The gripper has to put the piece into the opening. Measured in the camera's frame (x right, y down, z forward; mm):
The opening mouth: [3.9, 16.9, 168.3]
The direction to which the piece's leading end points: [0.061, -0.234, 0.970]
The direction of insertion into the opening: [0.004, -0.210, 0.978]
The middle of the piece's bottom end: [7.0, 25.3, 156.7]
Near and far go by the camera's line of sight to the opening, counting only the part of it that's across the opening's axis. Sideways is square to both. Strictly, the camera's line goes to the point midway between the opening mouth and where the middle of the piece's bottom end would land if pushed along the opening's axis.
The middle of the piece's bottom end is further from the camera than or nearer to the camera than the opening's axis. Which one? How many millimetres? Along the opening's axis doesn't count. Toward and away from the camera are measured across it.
further, 6.1 mm
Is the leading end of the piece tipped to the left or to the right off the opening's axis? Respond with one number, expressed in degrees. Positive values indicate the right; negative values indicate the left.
3
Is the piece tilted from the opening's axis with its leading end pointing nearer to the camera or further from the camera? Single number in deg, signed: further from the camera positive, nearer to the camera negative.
-1
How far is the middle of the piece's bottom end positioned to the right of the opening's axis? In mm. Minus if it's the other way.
2.7
